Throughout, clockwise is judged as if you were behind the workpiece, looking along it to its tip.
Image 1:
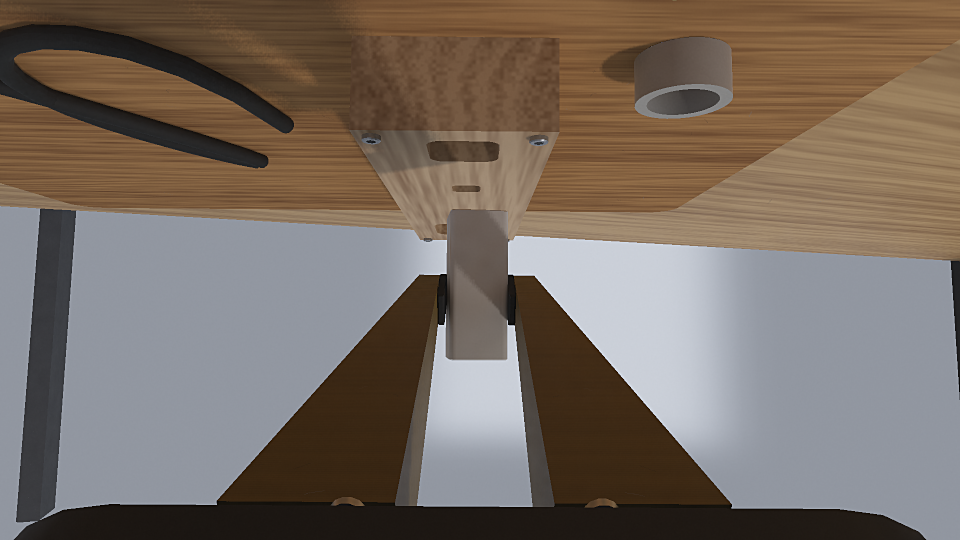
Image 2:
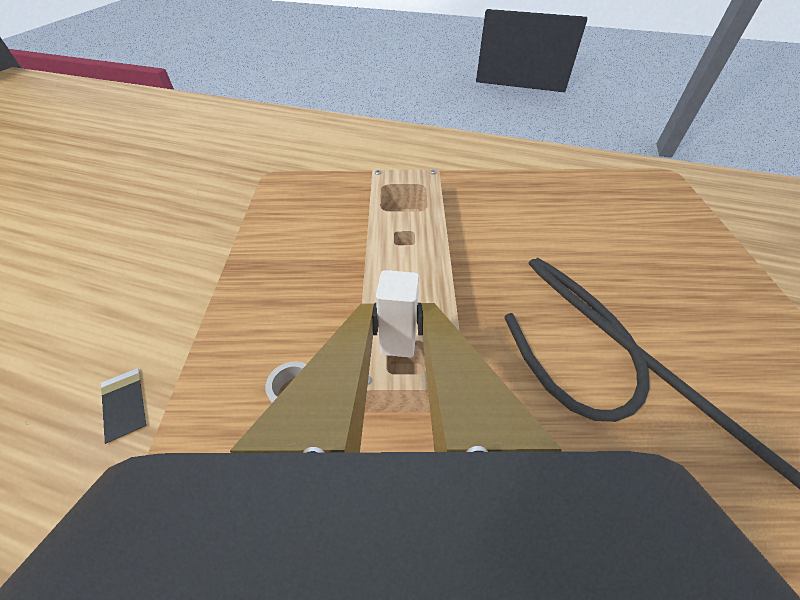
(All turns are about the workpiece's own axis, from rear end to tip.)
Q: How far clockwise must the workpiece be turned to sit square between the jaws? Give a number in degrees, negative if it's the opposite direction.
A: -7
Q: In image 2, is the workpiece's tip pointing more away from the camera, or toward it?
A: Away
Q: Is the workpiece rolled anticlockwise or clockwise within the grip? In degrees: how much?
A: 7 degrees clockwise
